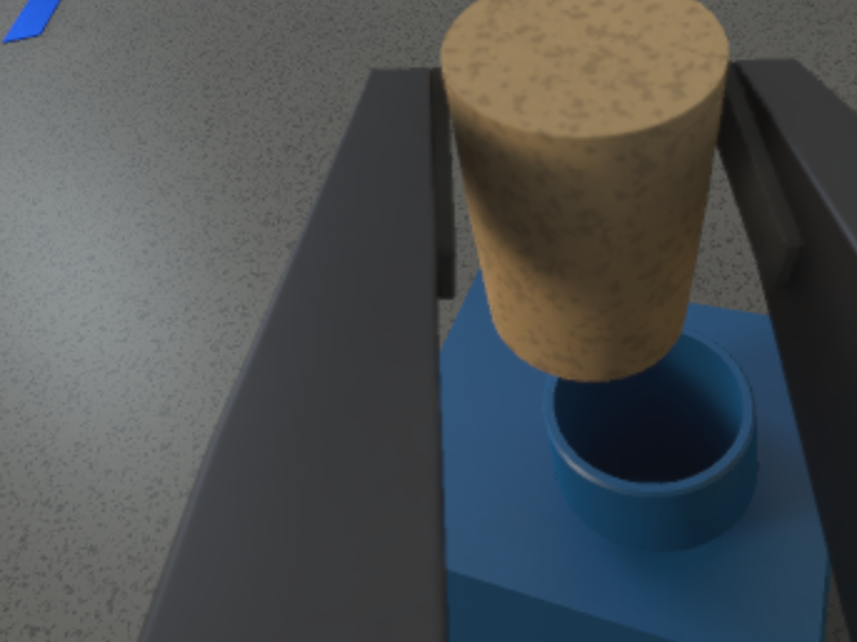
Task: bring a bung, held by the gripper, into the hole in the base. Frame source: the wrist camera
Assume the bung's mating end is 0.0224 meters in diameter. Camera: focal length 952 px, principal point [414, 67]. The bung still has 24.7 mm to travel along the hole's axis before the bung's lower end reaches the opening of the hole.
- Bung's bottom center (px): [586, 298]
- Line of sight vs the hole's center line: 37°
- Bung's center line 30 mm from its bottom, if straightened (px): [548, 61]

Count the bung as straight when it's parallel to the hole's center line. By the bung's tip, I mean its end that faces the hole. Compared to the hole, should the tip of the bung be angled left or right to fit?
Right.

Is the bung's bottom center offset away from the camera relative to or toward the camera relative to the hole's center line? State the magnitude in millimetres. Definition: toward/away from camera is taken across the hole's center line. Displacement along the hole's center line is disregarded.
Toward, 5.7 mm

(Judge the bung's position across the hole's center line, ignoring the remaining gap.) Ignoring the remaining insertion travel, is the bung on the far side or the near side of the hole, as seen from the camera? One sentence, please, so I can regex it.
It is on the near side.
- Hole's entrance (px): [645, 399]
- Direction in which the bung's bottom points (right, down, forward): [0.12, 0.80, 0.59]
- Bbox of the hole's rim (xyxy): [553, 327, 743, 483]
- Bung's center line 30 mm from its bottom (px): [581, 68]

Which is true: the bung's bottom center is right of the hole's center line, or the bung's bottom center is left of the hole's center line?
Left

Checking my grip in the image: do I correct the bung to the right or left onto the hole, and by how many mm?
Right, 5.0 mm
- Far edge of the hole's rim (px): [634, 327]
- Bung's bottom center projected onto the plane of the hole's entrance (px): [609, 443]
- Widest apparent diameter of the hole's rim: 190 px
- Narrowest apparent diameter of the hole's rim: 156 px
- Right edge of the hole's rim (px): [741, 392]

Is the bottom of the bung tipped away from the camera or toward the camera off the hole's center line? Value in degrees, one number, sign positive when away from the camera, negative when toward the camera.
3

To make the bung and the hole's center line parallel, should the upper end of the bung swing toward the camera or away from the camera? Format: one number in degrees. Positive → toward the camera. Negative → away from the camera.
-3
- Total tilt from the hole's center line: 6°
